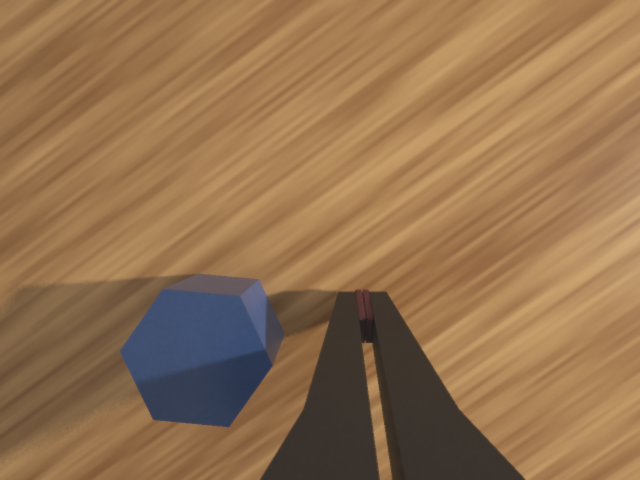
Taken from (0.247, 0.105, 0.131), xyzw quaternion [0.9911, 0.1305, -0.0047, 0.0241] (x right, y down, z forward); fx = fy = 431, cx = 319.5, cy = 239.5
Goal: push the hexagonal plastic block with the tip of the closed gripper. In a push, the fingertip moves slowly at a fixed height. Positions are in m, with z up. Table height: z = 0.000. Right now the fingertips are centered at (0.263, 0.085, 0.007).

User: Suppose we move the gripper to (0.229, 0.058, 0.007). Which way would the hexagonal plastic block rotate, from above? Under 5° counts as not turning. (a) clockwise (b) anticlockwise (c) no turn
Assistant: a

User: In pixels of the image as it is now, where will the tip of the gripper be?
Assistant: (228, 358)

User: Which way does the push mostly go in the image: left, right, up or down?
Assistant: left

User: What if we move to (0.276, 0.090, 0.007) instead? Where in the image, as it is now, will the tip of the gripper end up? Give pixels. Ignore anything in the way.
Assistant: (411, 295)
